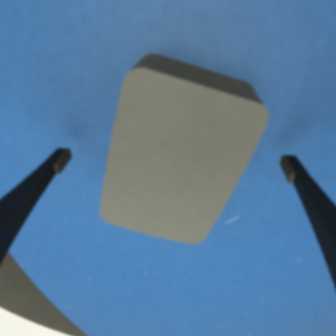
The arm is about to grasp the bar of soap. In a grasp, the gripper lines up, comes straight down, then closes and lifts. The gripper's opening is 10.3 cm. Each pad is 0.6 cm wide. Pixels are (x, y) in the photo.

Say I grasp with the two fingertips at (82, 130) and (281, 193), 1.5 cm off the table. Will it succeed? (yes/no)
yes
